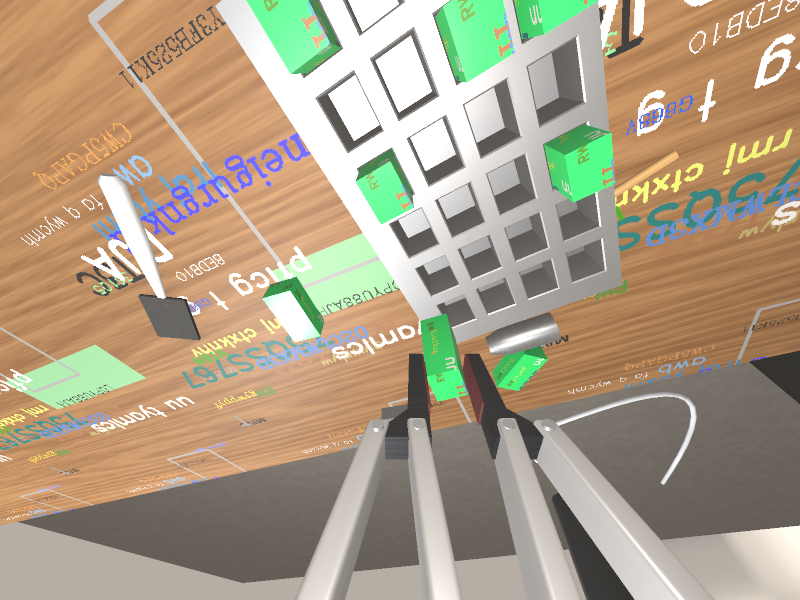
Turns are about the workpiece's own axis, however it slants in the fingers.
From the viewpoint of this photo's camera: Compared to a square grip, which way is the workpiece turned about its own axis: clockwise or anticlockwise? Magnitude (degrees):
21° anticlockwise
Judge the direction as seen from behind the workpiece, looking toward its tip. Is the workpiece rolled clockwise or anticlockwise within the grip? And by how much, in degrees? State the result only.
21° anticlockwise
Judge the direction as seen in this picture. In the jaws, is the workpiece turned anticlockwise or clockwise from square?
Anticlockwise
